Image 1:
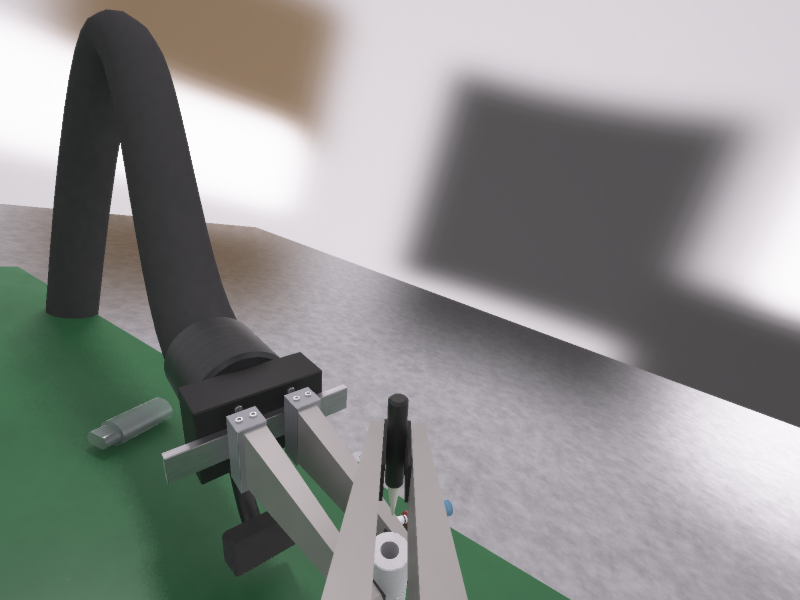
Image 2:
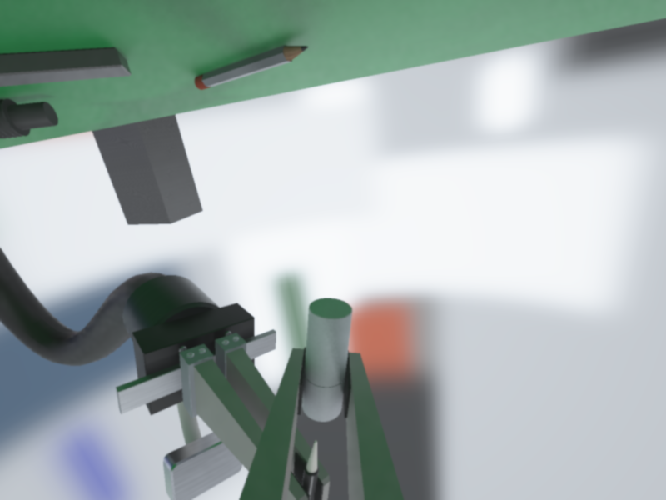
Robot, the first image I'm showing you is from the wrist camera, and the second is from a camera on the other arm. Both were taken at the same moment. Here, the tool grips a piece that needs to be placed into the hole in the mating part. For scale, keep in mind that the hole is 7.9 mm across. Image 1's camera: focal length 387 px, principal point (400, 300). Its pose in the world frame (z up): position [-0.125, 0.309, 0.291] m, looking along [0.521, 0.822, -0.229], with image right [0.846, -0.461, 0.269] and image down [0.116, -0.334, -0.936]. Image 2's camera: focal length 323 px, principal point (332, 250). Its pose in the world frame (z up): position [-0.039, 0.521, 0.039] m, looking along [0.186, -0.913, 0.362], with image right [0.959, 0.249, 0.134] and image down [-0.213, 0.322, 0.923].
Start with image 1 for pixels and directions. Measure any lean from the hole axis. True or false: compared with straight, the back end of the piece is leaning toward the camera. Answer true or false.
true

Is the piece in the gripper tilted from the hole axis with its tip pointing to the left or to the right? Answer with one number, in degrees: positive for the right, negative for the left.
1.6

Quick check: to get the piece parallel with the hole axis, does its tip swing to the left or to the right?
left

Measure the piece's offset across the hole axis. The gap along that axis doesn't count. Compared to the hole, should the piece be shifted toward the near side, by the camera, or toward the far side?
Toward the far side, 2 mm.
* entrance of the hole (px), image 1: (389, 549)
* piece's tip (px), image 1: (392, 514)
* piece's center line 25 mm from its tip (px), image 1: (394, 466)
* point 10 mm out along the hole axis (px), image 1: (391, 532)
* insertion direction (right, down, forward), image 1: [-0.08, 0.94, 0.34]
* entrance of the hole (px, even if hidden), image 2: (321, 406)
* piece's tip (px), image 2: (315, 441)
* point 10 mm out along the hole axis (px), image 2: (320, 423)
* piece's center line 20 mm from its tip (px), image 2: (311, 471)
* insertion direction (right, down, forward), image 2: [0.08, -0.95, -0.31]
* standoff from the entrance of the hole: 22 mm
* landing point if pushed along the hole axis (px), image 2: (319, 404)
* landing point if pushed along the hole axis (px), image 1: (388, 553)

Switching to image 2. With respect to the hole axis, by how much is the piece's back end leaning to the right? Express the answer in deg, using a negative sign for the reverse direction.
-3.0

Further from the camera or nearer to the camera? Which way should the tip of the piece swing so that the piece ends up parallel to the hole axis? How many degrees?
0.6 degrees further
